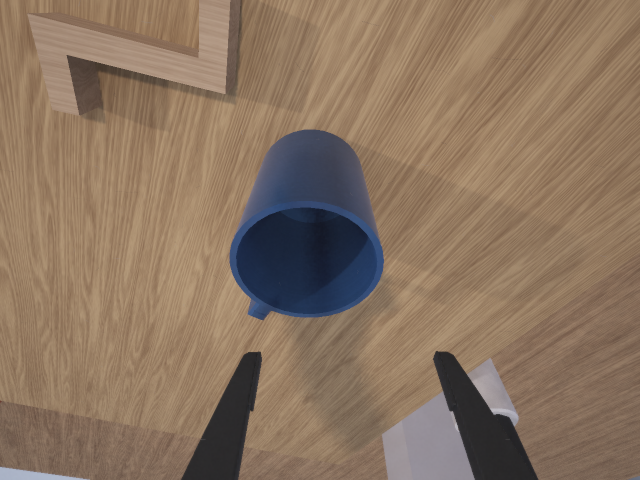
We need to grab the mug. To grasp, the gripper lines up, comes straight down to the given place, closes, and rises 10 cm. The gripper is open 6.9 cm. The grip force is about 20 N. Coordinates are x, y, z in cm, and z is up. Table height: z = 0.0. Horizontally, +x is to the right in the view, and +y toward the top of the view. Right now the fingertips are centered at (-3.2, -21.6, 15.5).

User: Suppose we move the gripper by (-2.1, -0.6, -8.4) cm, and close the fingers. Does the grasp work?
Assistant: No
